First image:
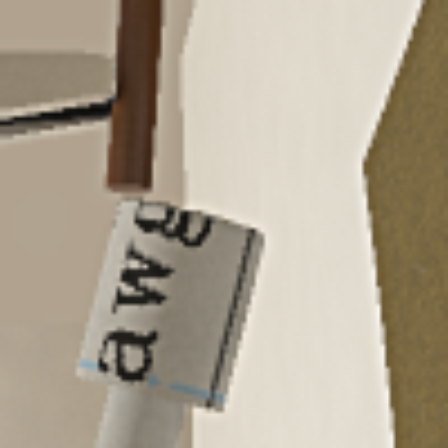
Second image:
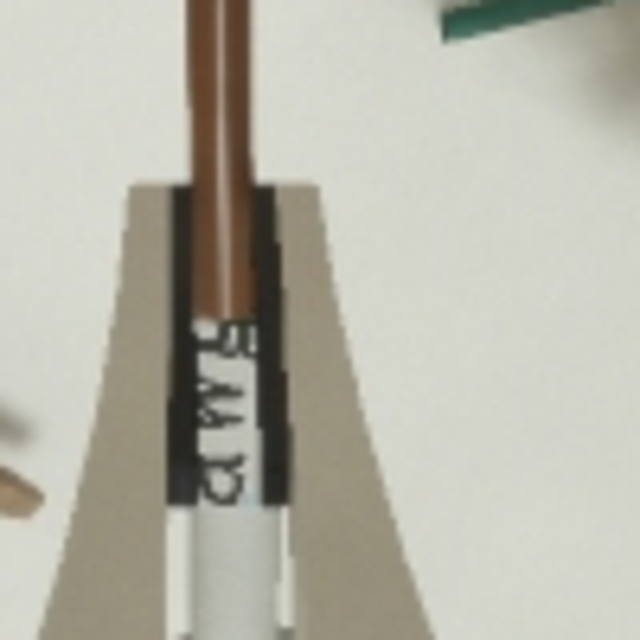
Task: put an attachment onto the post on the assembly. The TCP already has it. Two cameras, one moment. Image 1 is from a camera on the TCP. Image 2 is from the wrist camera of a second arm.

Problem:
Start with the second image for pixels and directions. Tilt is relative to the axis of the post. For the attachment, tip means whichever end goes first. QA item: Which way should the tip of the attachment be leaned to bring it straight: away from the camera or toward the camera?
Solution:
The tip should be leaned 10° toward the camera.
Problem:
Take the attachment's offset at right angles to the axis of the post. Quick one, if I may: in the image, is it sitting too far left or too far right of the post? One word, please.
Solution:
right
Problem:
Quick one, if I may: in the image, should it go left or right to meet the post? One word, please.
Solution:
left
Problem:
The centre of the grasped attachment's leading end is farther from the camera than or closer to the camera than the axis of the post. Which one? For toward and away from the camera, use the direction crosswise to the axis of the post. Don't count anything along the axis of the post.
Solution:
farther
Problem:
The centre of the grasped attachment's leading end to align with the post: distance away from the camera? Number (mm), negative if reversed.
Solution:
-7.9
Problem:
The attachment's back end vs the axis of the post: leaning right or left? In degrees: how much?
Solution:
1° left
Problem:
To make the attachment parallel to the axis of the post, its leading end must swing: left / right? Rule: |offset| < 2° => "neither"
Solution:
neither
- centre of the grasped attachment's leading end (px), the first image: (192, 219)
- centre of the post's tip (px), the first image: (128, 189)
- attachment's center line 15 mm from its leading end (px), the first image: (160, 347)
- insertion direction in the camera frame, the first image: [0.08, -0.98, 0.16]
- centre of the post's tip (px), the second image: (224, 301)
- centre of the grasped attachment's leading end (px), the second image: (239, 279)
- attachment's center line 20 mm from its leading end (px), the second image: (236, 461)
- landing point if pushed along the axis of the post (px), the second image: (238, 249)
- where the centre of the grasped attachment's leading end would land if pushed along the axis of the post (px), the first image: (194, 190)
